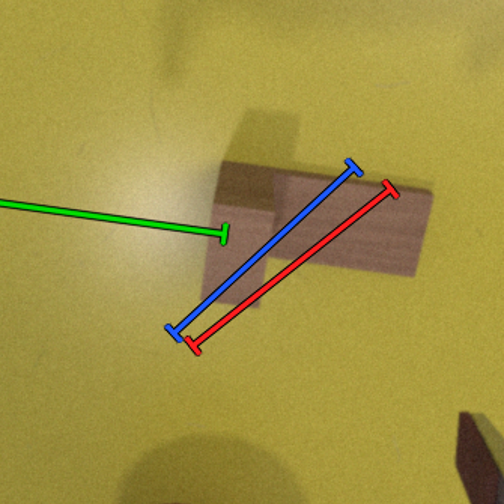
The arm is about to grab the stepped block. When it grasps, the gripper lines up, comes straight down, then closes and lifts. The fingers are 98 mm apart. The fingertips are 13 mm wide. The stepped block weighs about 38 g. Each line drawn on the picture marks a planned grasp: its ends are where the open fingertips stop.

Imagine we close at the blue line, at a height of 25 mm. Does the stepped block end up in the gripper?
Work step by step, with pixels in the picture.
Open fingertips: [173, 333] and [354, 167]
Way in: clear.
The fingers overlap it by 33 mm from their tips.
They meet a corner or a slope.
That's too steep for friction to hold.
Answer: No
